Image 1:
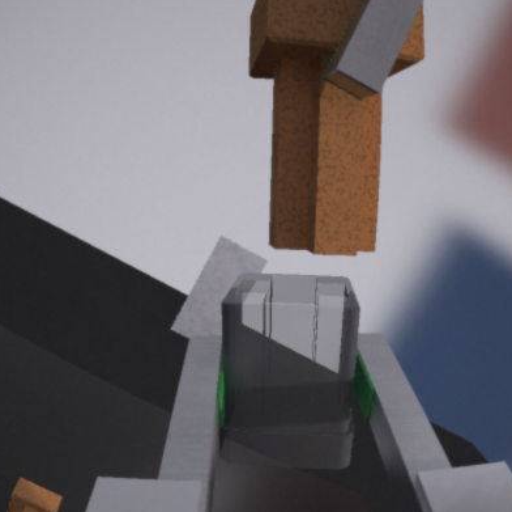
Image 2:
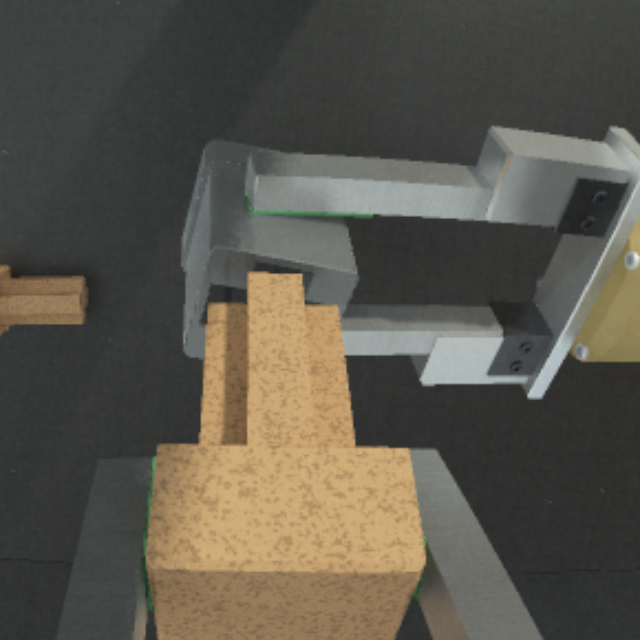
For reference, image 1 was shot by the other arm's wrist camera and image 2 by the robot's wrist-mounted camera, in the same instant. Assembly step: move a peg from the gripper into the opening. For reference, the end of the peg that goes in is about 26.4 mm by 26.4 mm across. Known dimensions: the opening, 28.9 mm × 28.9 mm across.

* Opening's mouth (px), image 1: [292, 287]
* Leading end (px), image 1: [321, 247]
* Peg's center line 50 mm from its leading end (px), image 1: [327, 60]
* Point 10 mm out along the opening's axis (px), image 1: [293, 250]
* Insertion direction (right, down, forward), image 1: [-0.01, 0.94, 0.33]
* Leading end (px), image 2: [272, 324]
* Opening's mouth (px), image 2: [267, 316]
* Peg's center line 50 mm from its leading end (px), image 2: [277, 525]
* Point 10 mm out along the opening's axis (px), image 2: [270, 347]
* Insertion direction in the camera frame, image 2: [0.01, -0.75, 0.66]
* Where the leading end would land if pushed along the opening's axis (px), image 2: [269, 291]
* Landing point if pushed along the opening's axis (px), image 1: [319, 287]
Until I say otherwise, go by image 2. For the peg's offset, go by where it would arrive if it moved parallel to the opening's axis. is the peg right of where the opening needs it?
yes
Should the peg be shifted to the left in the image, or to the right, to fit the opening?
It should be shifted to the left.
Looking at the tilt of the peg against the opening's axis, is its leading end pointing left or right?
Right
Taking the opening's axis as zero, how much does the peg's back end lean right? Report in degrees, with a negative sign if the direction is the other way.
-1.8
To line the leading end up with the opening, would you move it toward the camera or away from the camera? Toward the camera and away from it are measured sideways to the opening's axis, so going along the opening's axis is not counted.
Away
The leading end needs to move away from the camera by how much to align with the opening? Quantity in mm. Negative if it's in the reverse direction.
7
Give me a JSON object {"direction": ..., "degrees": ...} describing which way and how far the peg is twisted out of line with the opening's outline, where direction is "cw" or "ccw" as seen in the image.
{"direction": "ccw", "degrees": 13.3}
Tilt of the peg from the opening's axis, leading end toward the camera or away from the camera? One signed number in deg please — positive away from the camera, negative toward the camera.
1.5
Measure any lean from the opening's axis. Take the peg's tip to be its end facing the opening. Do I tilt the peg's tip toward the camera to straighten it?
Yes.
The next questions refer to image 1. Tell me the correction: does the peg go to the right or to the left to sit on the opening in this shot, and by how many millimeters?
To the left, 7 millimeters
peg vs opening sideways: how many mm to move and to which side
7 mm, left
